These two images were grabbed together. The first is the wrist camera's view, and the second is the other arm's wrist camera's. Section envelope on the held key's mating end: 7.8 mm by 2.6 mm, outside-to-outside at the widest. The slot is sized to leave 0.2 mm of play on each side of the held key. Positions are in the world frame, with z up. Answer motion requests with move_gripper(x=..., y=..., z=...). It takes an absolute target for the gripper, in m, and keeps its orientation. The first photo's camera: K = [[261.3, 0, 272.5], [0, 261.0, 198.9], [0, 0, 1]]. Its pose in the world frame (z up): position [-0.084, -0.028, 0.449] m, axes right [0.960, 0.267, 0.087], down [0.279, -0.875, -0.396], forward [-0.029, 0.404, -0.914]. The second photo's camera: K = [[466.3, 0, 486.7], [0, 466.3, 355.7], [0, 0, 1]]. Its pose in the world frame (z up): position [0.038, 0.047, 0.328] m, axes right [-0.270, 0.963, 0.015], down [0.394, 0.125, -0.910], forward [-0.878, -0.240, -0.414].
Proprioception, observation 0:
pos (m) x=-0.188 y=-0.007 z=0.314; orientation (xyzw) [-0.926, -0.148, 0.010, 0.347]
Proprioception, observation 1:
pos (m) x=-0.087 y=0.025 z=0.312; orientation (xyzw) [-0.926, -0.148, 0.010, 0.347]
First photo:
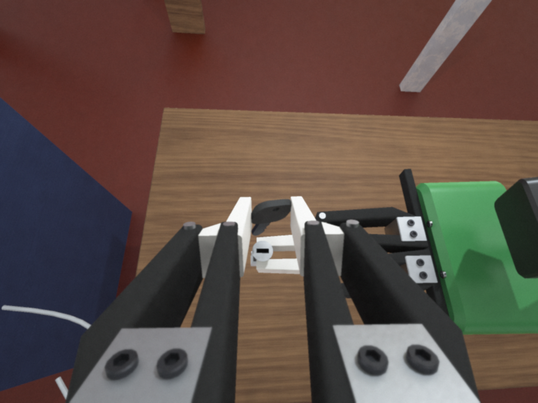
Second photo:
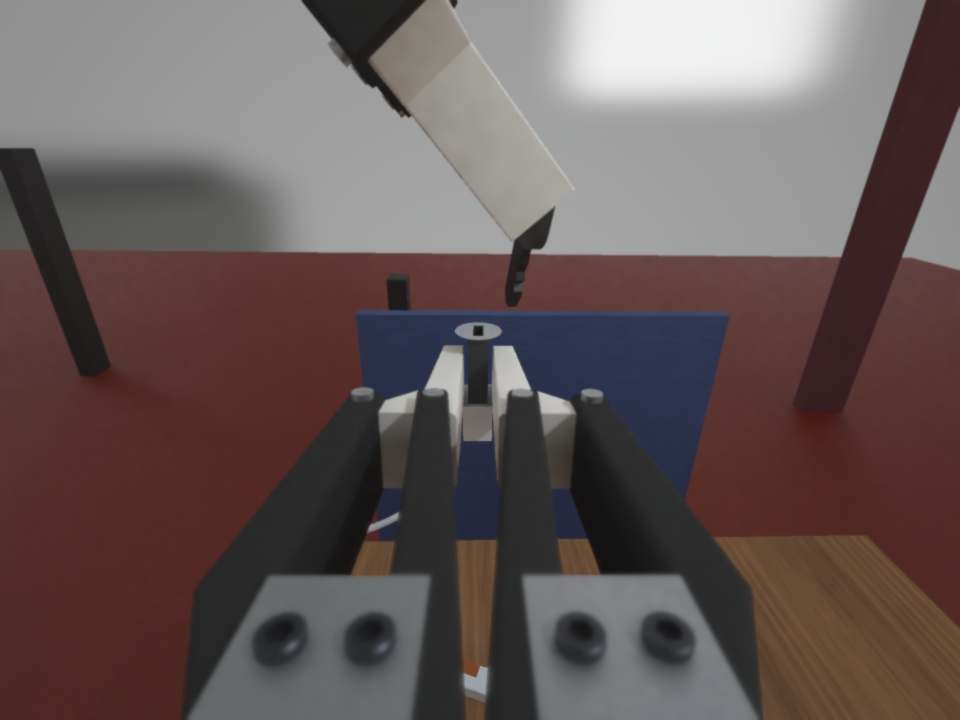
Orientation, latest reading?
[-0.926, -0.148, 0.010, 0.347]
